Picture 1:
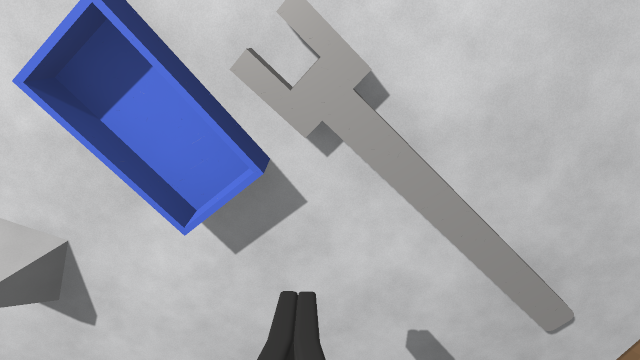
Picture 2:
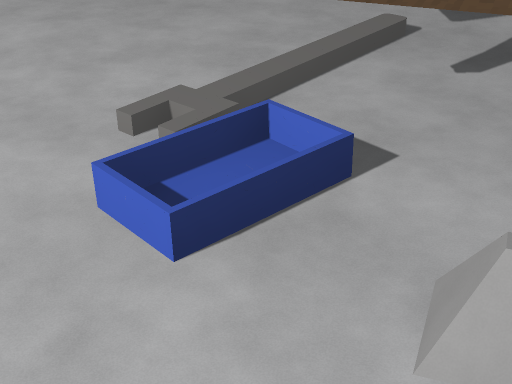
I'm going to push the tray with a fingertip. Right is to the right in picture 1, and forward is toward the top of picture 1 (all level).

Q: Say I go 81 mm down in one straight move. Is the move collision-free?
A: Yes
